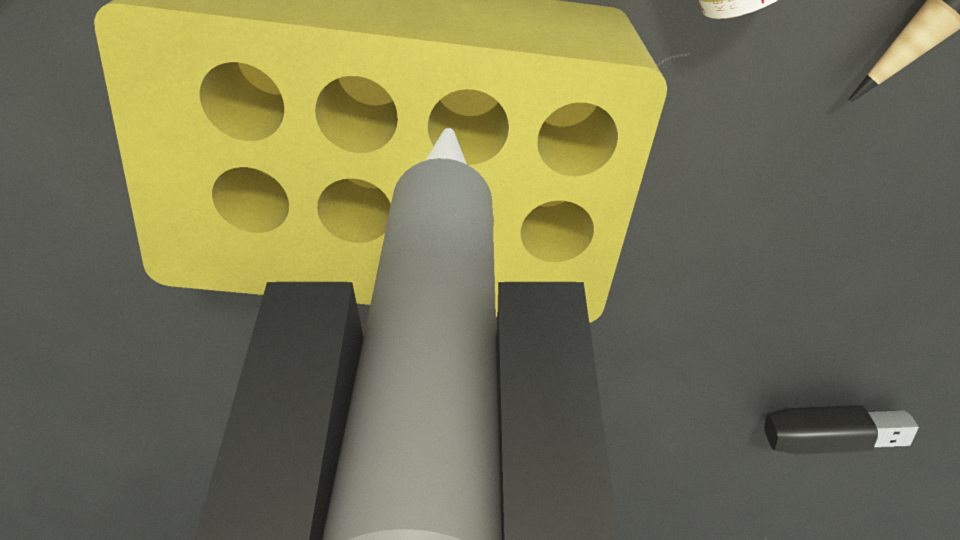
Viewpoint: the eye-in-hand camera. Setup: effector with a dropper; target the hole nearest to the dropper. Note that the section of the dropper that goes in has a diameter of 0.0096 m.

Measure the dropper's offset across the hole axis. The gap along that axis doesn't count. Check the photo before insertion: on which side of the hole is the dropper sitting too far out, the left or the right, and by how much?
The left, 3.2 mm
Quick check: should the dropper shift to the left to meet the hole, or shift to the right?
It should shift to the right.
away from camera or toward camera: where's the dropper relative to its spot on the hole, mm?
toward camera, 1.3 mm
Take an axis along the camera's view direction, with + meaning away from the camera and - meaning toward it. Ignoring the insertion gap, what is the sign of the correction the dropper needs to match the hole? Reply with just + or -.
+
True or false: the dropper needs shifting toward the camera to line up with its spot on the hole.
False
